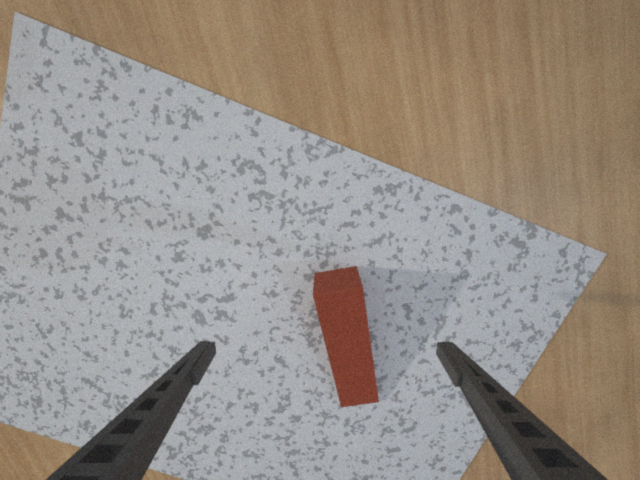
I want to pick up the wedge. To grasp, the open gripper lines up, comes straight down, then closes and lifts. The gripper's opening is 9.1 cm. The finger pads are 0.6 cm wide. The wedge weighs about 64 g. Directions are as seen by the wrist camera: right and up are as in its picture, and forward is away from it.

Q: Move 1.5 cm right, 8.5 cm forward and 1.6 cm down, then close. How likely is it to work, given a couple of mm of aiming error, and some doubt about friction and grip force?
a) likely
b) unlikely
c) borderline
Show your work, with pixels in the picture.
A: Open fingertips: (279, 327) and (411, 328)
Their height above the table: 1.7 cm
Way in: clear.
The fingers overlap it by 1.1 cm from their tips.
Width at the pads: 3.1 cm
Once gripped, the pads press on it about 10° from head-on.
Weight: about 64 g
Center of mass: (345, 329), 0.5 cm horizontally from the middle of where it's gripped
The pads can hold that.
Answer: a

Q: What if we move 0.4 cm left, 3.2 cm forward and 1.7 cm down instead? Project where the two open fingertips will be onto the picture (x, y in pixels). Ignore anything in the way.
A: (229, 359) and (405, 360)

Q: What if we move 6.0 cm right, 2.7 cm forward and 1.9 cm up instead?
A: (354, 291) and (537, 291)

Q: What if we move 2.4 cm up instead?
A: (216, 289) and (436, 289)

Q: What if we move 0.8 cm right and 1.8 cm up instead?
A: (236, 303) and (456, 303)
